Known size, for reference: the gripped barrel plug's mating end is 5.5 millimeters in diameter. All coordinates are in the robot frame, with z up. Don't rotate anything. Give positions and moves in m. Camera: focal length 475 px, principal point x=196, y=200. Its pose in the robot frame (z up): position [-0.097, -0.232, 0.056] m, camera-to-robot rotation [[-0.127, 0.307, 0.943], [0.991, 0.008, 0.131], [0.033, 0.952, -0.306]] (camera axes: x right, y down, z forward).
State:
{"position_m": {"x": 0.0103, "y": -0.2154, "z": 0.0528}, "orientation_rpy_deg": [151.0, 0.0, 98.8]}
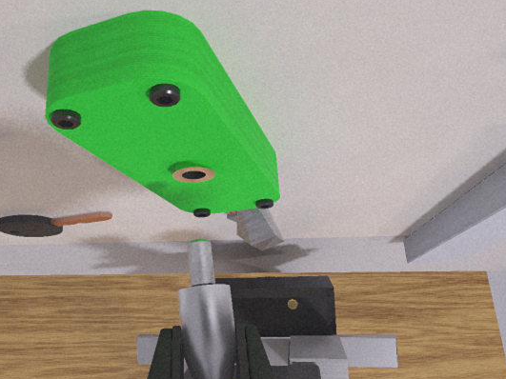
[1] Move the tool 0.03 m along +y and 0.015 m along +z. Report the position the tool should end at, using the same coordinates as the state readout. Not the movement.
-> {"x": 0.0103, "y": -0.1854, "z": 0.0678}
